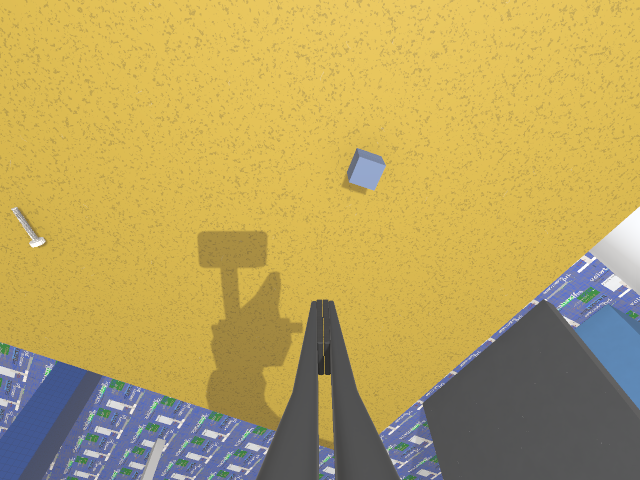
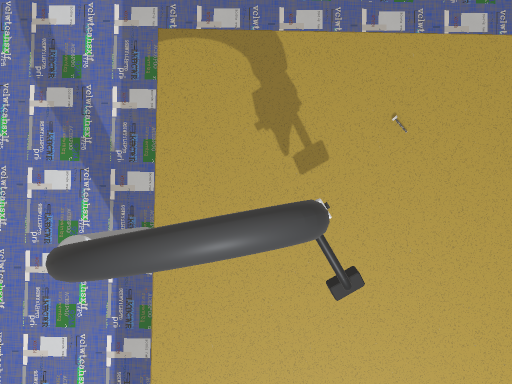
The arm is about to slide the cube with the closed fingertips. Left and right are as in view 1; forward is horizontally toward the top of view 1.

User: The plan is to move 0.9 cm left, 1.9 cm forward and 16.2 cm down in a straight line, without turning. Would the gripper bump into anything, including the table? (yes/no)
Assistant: no
